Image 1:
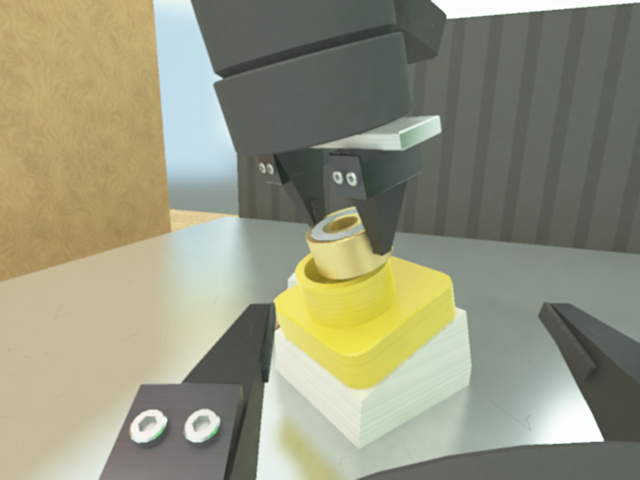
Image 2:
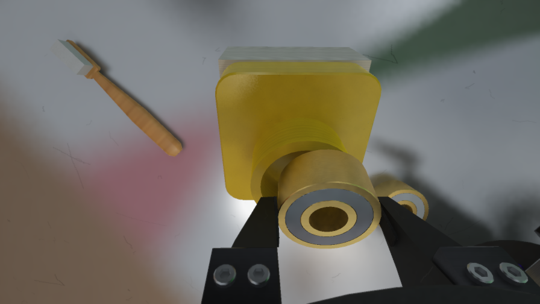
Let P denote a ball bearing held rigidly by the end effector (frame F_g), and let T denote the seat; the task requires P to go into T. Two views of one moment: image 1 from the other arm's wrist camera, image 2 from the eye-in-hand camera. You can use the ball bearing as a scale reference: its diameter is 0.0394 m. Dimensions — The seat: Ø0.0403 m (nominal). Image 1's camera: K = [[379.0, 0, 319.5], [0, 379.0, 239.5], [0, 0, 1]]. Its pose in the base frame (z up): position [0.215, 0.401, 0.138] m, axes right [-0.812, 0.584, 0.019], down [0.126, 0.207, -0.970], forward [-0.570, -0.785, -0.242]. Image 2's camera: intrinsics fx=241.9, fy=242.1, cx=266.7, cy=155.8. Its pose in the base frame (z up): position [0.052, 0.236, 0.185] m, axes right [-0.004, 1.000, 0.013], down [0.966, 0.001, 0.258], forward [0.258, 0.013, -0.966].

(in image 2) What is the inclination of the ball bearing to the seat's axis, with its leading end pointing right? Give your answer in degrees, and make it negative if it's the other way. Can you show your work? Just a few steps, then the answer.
Leading end at [321, 185]
10 mm back along its center line: [325, 201]
If it were straight, that would be at [326, 200]
The difference has a component of 1.9 px left
At about 2.44 px/mm, that's 1.9 / 2.44 = 0.8 mm
Its rear end leans asin(0.8 / 10) = 5° that way, so its leading end points right
Answer: +5

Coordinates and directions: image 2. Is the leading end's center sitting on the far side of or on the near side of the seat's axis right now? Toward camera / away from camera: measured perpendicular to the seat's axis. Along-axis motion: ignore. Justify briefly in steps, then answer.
Image 2: leading end at [321, 185], seat at [303, 186]
Image 1: leading end at [354, 256], seat at [341, 262]
Let g be the gap along the axis, d the offset away from image 2's camera, and s the offset to the right in image 2
s ≈ 8.4 mm
In image 2 it looks 0.9 mm out along the axis: 0.66 g + 0.75 d - 0.04 s = 0.9
In image 1 it looks 0.9 mm out along the axis: 0.88 g - 0.36 d - 0.3 s = 0.9
Solving: g = 3.4 mm, d = -1.3 mm
Answer: near side

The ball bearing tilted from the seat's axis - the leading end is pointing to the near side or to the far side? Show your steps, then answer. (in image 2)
If it were straight, the ball bearing would be seen about 42° from end-on
It's seen about 44° from end-on
Its rear end leans 44 - 42 = 2° to the far side, so its leading end points to the near side
Answer: near side

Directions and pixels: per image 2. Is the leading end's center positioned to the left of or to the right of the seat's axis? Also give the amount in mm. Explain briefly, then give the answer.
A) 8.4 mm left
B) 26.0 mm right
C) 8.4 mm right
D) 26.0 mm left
Leading end at [321, 185], seat at [303, 186]
Gap along the axis ≈ 3.4 mm
Pushed straight in, it lands at [320, 180]
Its miss has a component of 18.3 px right
Scale that way ≈ 2.17 px/mm
Offset = 18.3 / 2.17 = 8.4 mm
Answer: C
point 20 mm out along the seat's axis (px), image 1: [332, 227]
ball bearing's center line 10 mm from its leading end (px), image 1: [349, 239]
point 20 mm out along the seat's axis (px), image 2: [310, 219]
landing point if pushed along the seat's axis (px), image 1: [356, 262]
